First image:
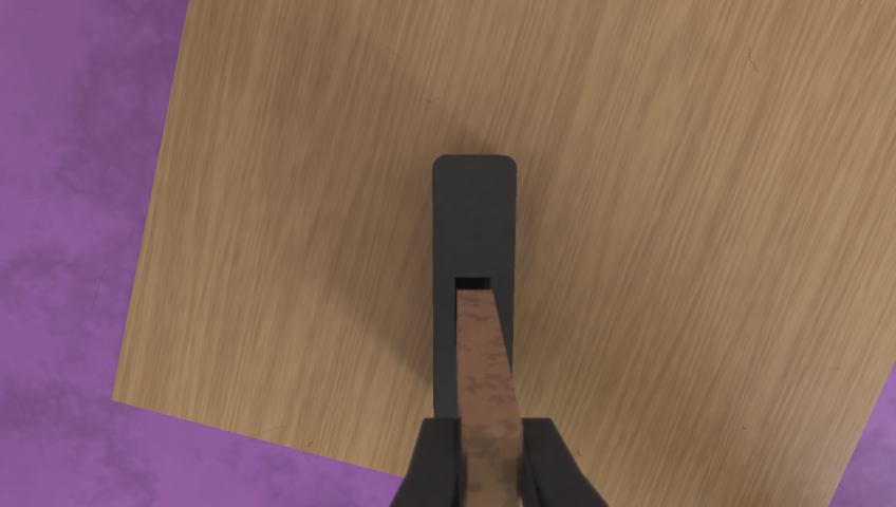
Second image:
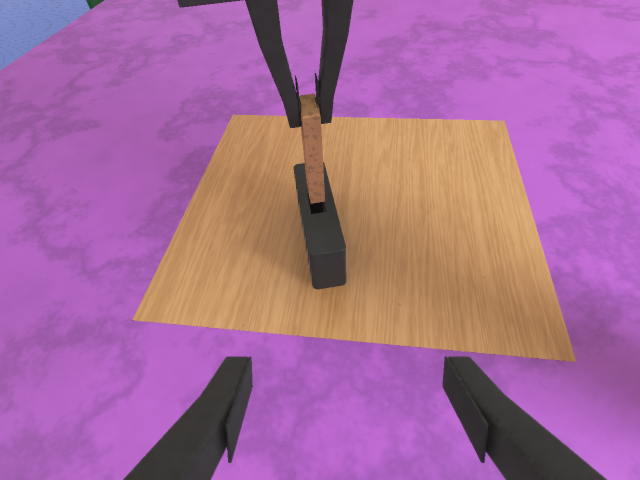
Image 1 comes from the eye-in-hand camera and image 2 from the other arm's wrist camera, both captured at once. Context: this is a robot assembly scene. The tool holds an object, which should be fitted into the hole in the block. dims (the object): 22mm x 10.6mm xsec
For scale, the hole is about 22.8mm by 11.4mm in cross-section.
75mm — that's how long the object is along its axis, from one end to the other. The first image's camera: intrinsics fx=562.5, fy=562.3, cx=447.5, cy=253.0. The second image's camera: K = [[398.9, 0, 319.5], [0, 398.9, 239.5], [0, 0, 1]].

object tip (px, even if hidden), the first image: [473, 322]
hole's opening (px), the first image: [472, 311]
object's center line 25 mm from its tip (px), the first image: [477, 359]
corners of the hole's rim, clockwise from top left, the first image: [454, 277], [490, 277], [489, 345], [454, 345]
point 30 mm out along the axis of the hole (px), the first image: [477, 343]
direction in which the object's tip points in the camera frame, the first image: [0.00, -0.27, 0.96]
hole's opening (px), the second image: [316, 202]
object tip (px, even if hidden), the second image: [315, 192]
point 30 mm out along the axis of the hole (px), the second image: [313, 171]
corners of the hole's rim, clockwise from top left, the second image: [307, 193], [321, 191], [326, 211], [311, 214]
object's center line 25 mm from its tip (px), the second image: [313, 167]
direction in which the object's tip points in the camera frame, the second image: [0.05, 0.59, 0.81]
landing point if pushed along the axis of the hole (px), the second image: [316, 202]
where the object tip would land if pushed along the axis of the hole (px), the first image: [472, 312]
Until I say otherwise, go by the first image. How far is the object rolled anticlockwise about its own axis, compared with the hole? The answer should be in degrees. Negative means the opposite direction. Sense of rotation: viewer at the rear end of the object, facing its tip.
0
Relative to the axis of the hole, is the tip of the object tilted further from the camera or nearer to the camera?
nearer
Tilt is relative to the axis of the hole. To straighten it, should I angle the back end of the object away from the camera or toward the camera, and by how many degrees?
Toward the camera, 5 degrees
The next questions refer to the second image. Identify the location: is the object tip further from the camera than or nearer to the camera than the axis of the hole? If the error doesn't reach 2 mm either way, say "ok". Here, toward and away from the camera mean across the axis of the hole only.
ok
